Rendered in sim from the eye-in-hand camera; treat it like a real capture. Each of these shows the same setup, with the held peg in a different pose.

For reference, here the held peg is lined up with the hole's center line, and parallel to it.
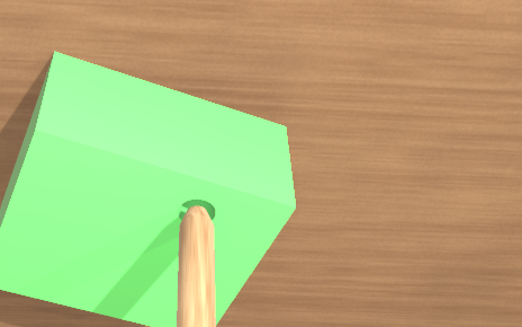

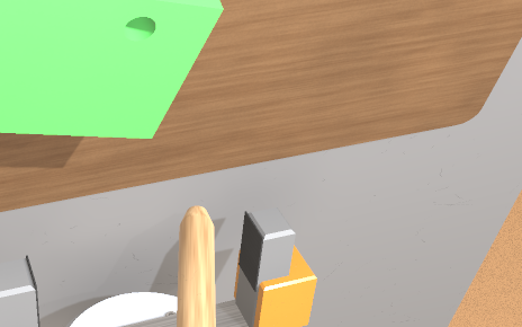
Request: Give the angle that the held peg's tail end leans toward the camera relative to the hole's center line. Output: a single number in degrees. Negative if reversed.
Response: +16.3
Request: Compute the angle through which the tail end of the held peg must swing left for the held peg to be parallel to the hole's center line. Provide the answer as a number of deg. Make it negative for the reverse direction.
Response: -13.2

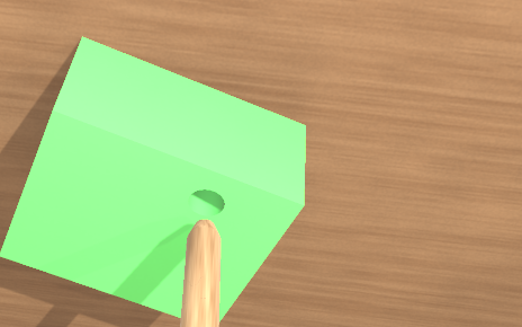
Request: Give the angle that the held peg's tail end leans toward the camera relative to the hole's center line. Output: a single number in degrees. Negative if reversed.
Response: +6.5
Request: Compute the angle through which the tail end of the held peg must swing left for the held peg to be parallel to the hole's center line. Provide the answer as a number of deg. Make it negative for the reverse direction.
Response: +3.6

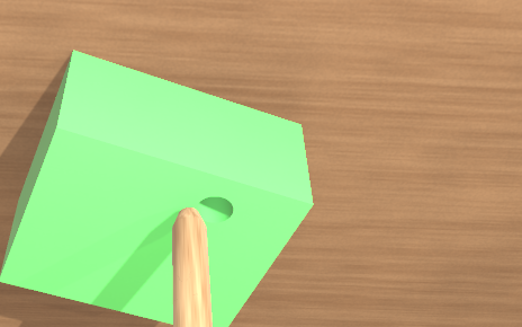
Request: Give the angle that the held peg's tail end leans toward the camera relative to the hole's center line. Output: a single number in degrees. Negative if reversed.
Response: +0.7
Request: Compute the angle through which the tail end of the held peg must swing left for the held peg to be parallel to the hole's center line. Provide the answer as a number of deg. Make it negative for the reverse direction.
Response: +2.2

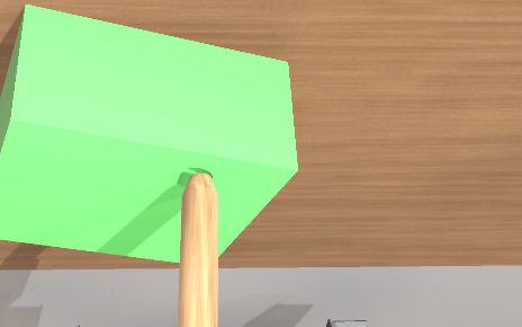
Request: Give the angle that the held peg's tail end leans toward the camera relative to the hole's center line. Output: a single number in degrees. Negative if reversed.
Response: -0.1
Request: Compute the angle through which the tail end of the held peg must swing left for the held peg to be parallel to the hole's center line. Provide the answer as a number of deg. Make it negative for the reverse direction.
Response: -1.9

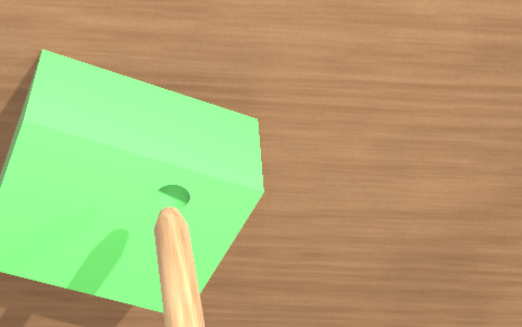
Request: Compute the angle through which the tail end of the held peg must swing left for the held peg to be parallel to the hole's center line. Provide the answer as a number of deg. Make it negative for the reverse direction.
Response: +7.5

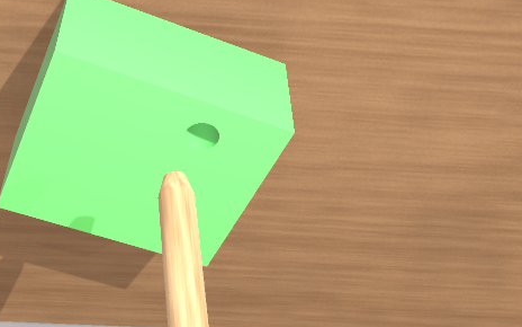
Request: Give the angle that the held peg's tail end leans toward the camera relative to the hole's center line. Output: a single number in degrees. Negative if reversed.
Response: -19.0
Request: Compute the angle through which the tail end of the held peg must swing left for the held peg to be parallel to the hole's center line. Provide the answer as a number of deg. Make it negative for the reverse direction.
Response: +6.1
